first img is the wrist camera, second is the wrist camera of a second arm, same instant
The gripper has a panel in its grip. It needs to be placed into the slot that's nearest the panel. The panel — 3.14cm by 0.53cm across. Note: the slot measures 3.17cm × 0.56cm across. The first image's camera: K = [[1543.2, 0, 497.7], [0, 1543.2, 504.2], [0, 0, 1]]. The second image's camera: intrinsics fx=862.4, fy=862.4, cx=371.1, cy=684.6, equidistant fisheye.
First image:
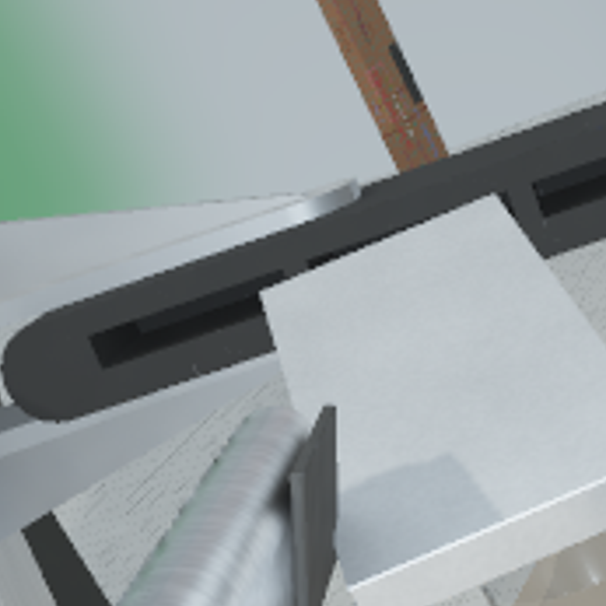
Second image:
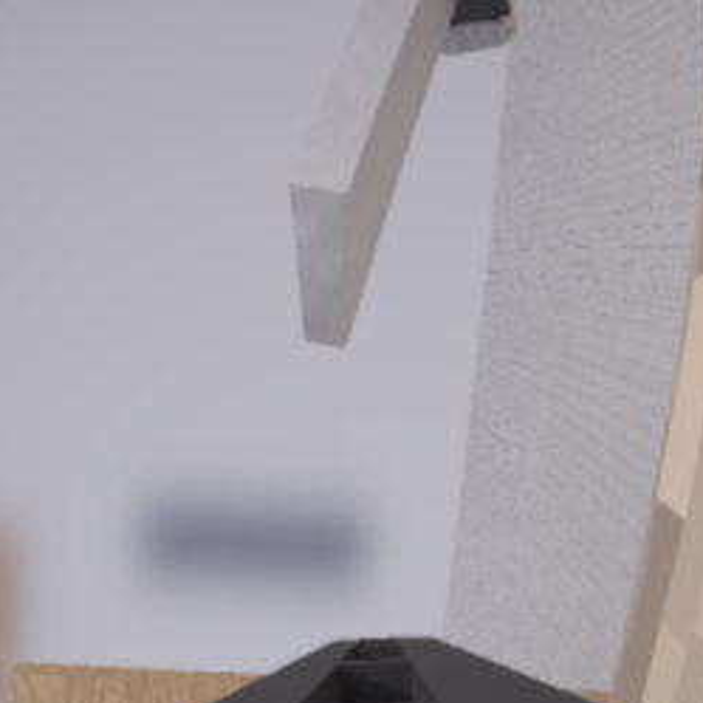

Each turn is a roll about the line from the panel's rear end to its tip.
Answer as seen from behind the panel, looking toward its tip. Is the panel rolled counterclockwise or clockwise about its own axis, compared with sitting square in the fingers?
Counterclockwise
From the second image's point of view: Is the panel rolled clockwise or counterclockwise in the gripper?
Clockwise
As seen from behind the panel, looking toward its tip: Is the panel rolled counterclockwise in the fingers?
Yes
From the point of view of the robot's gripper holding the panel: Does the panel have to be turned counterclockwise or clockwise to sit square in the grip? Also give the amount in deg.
Clockwise, 19 degrees
